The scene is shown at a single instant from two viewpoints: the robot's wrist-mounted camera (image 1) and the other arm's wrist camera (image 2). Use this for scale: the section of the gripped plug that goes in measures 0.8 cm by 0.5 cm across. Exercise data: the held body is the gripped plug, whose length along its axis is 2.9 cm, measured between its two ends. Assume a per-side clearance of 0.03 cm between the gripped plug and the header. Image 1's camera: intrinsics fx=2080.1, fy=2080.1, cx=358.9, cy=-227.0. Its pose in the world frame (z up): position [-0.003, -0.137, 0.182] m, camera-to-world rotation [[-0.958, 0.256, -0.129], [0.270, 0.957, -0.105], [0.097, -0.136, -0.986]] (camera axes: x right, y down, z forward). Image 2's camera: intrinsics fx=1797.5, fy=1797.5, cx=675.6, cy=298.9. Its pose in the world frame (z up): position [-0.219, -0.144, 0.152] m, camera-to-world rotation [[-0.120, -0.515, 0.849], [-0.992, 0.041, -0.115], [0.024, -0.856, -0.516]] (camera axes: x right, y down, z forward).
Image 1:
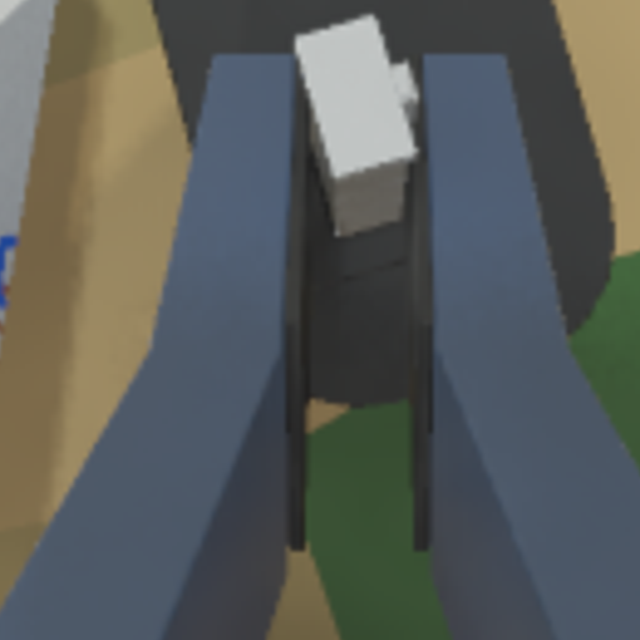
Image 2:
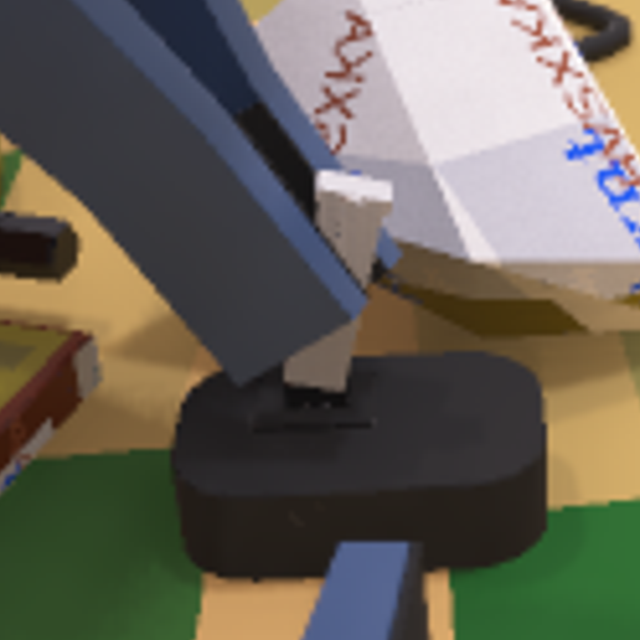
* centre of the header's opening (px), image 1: (351, 176)
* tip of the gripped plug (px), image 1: (355, 178)
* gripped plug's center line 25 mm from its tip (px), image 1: (354, 109)
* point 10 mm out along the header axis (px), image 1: (364, 184)
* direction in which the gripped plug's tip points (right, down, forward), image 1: [0.00, 0.37, 0.93]
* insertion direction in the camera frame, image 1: [-0.10, 0.14, 0.99]
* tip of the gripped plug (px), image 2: (313, 378)
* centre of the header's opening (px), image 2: (315, 396)
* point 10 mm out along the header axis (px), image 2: (309, 333)
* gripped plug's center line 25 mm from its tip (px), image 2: (349, 215)
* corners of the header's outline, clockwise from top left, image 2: (284, 386), (348, 383), (347, 406), (281, 409)
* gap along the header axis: 0.003 m
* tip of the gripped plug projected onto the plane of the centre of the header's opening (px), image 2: (315, 396)
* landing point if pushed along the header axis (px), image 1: (351, 176)

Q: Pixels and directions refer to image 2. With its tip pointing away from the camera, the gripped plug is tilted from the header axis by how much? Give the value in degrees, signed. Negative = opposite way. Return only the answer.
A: 0

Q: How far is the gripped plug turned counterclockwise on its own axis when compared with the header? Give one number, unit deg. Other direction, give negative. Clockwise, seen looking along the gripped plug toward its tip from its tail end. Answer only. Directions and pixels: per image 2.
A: 0

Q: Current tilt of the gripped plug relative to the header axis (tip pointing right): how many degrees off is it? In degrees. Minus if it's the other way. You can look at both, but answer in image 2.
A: -15

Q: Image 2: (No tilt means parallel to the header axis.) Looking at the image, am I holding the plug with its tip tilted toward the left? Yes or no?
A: Yes

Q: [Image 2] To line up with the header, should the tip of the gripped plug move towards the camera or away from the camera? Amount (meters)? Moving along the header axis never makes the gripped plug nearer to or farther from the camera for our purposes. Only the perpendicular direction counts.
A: 0.000 m

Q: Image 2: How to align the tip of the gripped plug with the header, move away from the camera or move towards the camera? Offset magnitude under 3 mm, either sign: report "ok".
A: ok

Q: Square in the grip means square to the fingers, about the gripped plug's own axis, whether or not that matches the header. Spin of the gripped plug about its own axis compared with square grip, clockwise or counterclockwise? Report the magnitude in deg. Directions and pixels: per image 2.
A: counterclockwise, 16°

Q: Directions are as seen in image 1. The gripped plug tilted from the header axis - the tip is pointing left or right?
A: right
